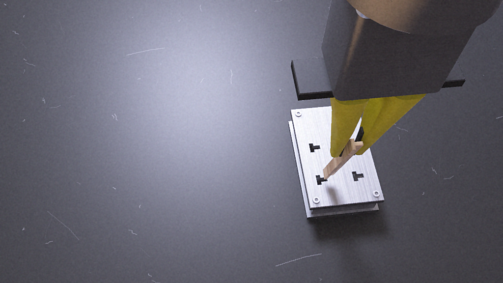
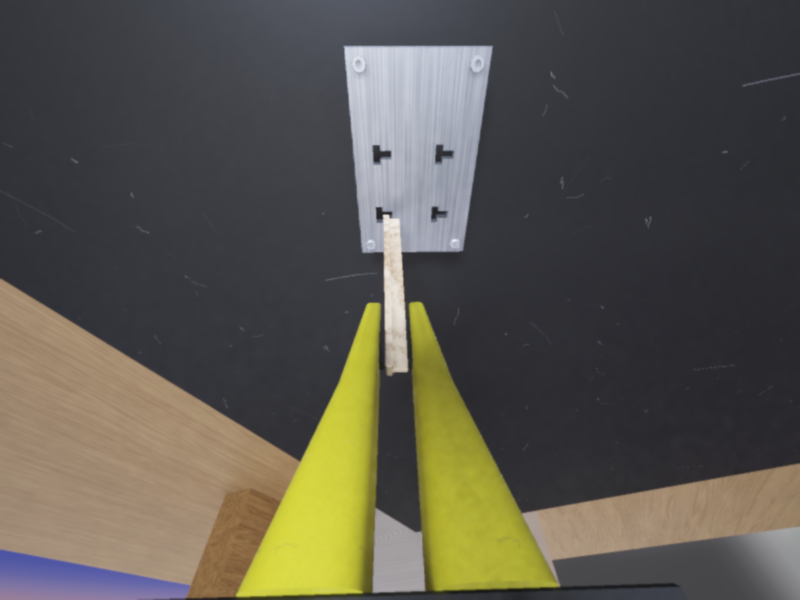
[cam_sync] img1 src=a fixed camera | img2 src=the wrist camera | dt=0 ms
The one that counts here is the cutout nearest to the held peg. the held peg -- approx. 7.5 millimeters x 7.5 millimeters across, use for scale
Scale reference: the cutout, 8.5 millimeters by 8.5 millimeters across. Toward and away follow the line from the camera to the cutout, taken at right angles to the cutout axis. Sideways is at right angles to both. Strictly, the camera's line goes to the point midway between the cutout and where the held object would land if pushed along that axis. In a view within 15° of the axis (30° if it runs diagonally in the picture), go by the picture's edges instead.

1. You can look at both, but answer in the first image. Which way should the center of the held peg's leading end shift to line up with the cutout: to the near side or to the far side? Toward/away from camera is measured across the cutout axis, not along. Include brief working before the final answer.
The first image: tip at x=328, y=174, cutout at x=321, y=179
The second image: tip at x=391, y=220, cutout at x=384, y=215
Let g be the gap along the axis, d the offset away from the first image's camera, and s the offset to the right in the first image
s ≈ 3.2 mm
In the first image it looks 5.5 mm out along the axis: 0.47 g + 0.88 d - 0.01 s = 5.5
In the second image it looks 2.4 mm out along the axis: 0.38 g - 0.85 d + 0.37 s = 2.4
Solving: g = 7.9 mm, d = 2.1 mm
=> Near side
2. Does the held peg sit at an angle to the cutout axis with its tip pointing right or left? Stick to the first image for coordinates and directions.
Left
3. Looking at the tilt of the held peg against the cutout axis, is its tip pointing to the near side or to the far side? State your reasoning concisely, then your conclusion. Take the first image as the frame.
Tip at x=328, y=174
50 mm back along its center line: x=344, y=156
If it were straight, that would be at x=339, y=140
The difference has a component of 13.0 px to the near side
At about 1.26 px/mm, that's 13.0 / 1.26 = 10.3 mm
Its rear end leans asin(10.3 / 50) = 12° that way, so its tip points to the far side
=> Far side
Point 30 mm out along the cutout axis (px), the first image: x=328, y=161
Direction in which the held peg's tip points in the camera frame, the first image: [-0.08, 0.29, 0.95]
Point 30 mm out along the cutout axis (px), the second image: x=382, y=241
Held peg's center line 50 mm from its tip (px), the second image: x=394, y=299
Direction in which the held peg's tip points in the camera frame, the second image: [-0.04, -0.79, 0.61]
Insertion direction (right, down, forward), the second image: [-0.02, -0.62, 0.78]
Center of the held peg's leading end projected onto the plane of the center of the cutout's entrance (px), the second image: x=391, y=214
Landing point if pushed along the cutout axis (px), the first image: x=326, y=178
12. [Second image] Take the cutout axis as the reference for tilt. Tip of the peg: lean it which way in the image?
Right
